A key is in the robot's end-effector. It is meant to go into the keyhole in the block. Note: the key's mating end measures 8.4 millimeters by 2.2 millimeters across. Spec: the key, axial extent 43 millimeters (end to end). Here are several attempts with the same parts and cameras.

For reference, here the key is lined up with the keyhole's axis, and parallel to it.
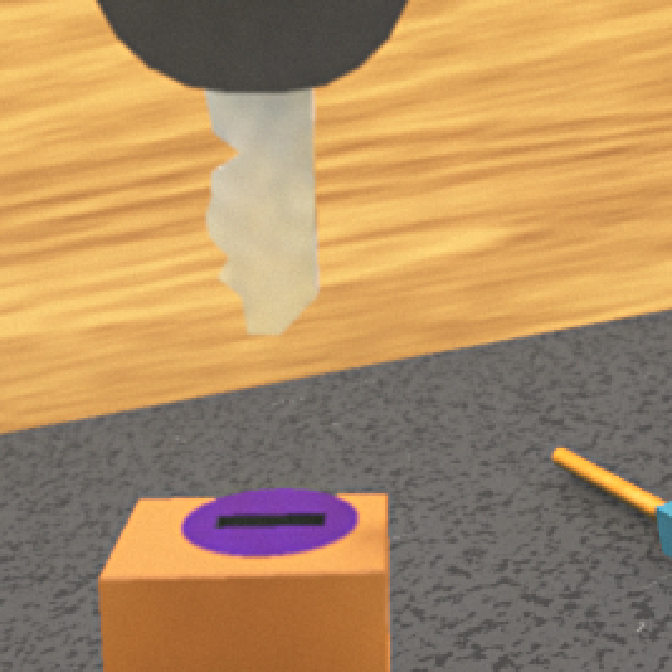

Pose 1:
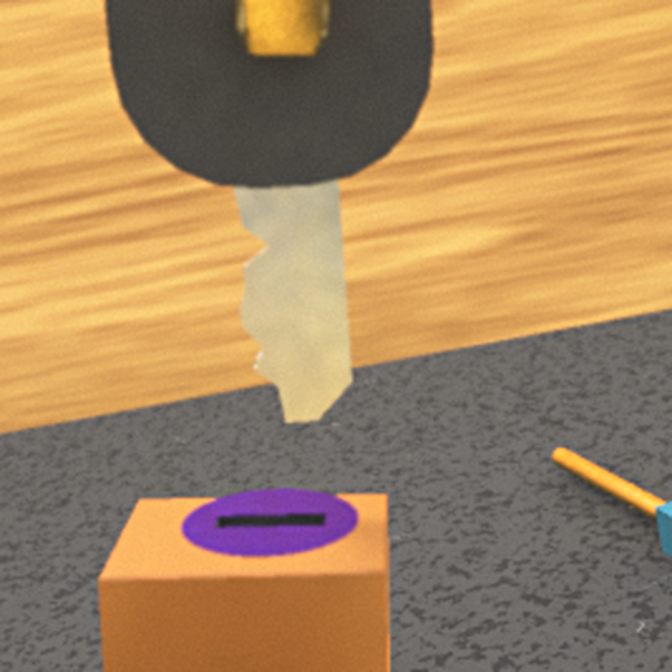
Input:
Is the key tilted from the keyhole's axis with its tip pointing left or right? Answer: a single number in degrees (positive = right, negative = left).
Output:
+3
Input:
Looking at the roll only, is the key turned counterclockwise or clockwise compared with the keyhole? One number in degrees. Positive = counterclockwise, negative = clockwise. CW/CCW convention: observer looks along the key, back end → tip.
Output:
+3
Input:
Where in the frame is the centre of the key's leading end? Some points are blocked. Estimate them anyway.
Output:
(302, 417)
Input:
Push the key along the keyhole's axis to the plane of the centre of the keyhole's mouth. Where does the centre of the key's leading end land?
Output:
(304, 520)
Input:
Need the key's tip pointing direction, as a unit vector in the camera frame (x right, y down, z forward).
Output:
[0.05, 0.98, 0.19]

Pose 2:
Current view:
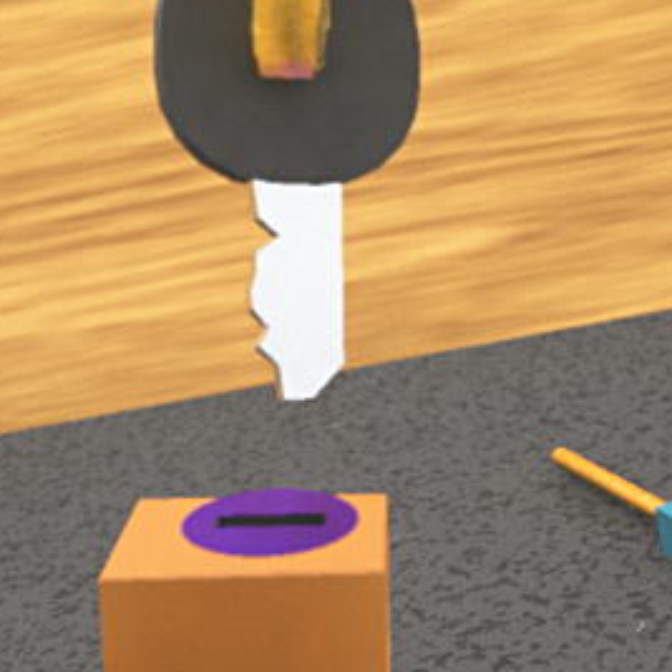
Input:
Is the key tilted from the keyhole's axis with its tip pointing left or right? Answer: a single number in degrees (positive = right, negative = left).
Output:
-1
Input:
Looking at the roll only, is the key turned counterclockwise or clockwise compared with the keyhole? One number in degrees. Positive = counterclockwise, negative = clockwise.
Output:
+22
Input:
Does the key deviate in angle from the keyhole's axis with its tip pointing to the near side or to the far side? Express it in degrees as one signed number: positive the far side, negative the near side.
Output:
-16
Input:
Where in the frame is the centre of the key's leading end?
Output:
(294, 398)
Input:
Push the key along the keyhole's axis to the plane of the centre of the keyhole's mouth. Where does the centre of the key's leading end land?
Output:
(296, 474)
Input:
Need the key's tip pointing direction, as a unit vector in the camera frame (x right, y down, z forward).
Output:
[0.02, 1.00, -0.09]

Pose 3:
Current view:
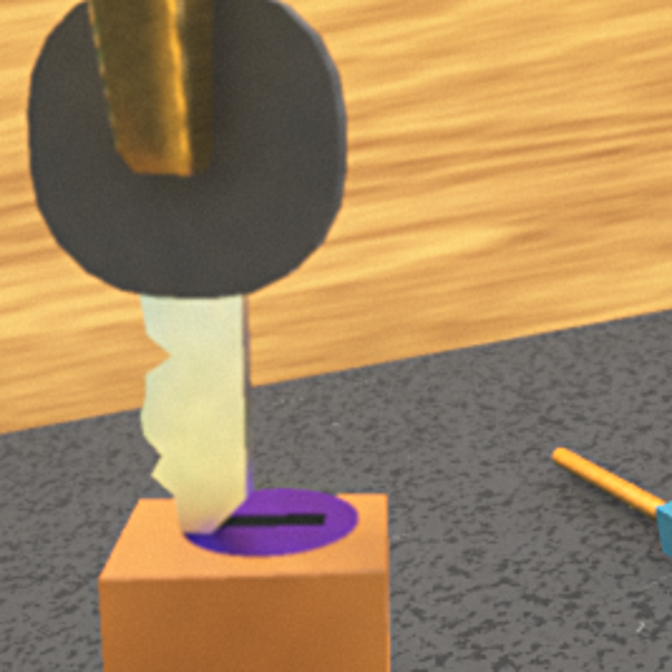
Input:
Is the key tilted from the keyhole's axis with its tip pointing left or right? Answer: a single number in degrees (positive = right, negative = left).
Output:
0
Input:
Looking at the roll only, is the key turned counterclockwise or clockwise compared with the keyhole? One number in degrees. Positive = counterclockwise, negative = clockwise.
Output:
-10
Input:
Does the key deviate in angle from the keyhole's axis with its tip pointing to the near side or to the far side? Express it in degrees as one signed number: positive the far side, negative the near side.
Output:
-2
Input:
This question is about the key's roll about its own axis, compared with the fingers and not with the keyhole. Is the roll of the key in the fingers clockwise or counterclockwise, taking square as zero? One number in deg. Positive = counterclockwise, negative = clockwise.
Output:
+8
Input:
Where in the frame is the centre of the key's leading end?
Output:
(199, 527)
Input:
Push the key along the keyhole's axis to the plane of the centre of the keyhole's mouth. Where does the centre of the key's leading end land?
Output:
(199, 530)
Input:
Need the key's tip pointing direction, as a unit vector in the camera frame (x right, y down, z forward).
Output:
[0.00, 0.99, 0.15]

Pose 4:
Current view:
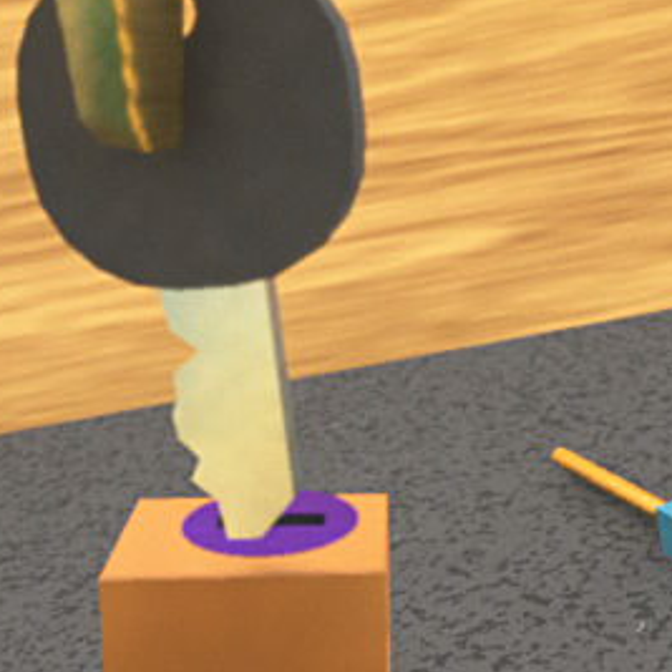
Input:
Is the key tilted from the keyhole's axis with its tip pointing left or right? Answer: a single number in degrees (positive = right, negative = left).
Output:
+6
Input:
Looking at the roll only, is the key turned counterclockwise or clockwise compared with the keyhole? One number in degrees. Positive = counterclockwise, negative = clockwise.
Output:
-14
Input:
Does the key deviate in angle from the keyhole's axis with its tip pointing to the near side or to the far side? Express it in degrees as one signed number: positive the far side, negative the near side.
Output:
-1
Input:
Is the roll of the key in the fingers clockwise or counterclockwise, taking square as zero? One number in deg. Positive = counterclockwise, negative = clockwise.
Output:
+27
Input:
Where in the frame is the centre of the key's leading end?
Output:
(249, 532)
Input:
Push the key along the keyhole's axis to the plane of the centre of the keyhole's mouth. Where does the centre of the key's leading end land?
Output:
(250, 569)
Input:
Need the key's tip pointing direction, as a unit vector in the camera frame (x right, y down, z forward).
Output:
[0.10, 0.98, 0.18]

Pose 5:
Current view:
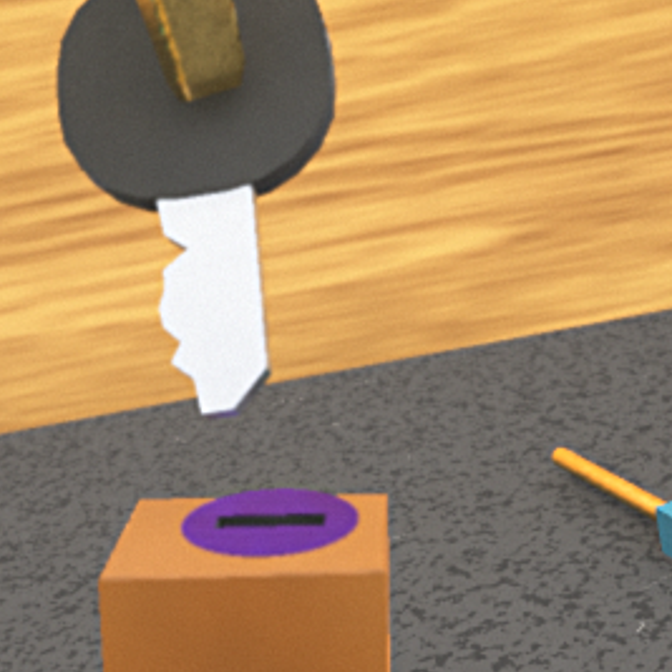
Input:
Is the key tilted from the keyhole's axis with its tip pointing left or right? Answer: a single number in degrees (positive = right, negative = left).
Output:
+2
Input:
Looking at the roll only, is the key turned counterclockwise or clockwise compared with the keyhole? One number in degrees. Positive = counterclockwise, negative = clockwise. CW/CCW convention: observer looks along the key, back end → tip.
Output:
-6
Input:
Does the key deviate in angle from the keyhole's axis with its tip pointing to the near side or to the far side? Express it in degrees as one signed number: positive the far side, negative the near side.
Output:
-33
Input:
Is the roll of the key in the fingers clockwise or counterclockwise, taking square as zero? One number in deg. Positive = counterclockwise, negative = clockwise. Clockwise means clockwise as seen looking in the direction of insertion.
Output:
-32
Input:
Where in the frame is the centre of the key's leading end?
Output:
(220, 414)
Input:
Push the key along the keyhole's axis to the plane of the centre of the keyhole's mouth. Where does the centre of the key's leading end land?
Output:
(224, 521)
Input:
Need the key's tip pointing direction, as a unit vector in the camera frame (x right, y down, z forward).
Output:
[0.14, 0.92, -0.37]

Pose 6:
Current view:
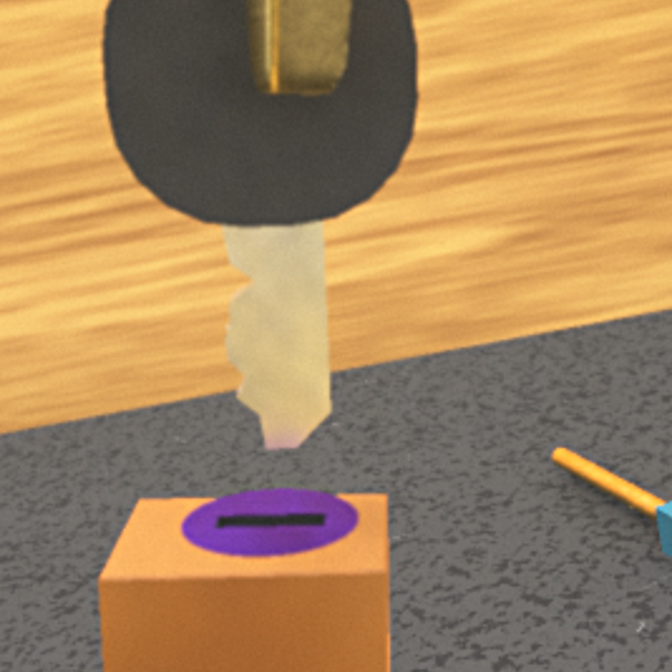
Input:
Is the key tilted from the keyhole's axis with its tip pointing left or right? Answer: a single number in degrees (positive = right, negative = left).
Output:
+1
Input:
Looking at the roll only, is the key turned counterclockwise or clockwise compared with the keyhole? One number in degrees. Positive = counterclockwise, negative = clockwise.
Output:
+4
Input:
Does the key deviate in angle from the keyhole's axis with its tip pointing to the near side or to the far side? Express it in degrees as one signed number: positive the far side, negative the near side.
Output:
+2
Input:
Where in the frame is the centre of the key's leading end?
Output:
(281, 443)
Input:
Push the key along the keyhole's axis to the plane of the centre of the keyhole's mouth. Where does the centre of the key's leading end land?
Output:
(283, 501)
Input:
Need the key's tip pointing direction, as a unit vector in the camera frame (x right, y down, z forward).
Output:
[0.01, 0.98, 0.22]
